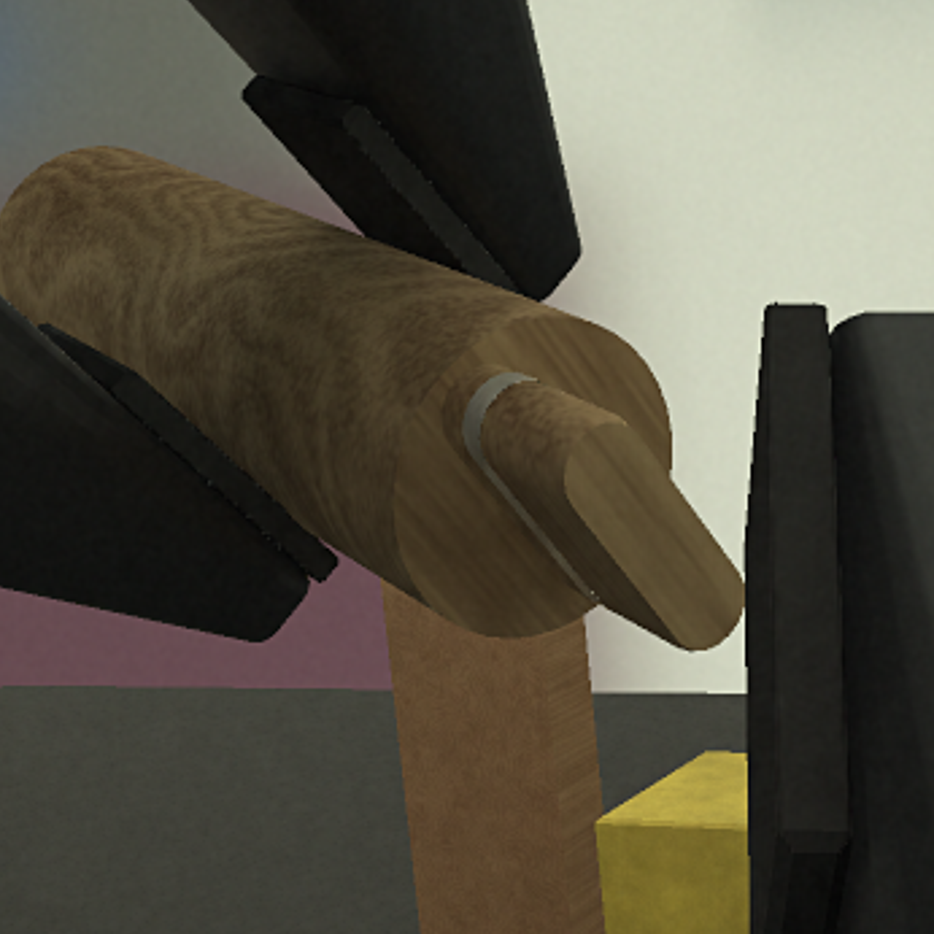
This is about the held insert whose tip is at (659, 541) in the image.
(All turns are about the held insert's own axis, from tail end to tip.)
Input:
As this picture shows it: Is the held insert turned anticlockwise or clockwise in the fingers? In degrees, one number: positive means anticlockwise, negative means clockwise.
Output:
-4
